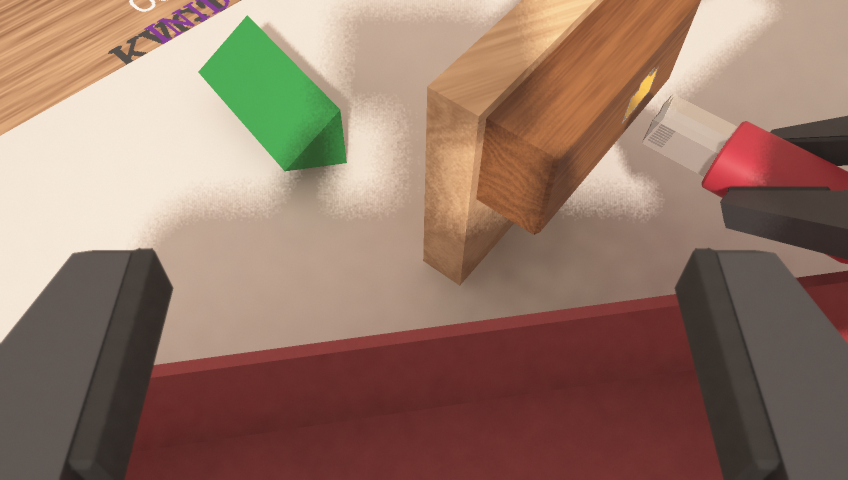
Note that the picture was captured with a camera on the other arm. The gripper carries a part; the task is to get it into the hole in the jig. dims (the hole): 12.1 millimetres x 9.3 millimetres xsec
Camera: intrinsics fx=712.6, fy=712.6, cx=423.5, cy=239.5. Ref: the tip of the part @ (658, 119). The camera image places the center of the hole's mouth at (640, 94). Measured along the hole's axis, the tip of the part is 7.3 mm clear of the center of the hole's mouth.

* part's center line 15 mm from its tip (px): (722, 152)
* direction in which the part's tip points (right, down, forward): [-0.79, -0.52, 0.33]

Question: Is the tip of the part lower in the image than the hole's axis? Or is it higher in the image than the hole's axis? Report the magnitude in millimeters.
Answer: 2.8 mm lower

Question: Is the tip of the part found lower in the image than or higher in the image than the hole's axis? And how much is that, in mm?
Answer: 2.8 mm lower
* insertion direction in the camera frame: [-0.79, -0.52, 0.33]
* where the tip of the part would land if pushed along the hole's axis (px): (628, 103)

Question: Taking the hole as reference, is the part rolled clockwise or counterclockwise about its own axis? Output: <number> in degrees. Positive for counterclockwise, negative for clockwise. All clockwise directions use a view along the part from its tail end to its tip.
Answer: -11

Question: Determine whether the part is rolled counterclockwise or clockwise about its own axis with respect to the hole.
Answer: clockwise
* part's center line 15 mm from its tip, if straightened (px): (722, 152)

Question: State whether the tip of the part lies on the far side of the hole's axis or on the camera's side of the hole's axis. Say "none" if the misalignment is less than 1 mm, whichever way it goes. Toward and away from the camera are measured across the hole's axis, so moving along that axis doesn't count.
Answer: camera's side

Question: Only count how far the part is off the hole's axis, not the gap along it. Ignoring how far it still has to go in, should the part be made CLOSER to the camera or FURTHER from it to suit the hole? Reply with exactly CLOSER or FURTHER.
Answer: FURTHER

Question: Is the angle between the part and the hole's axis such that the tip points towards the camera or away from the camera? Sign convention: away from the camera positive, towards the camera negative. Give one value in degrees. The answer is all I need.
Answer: 0
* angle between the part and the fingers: 35°
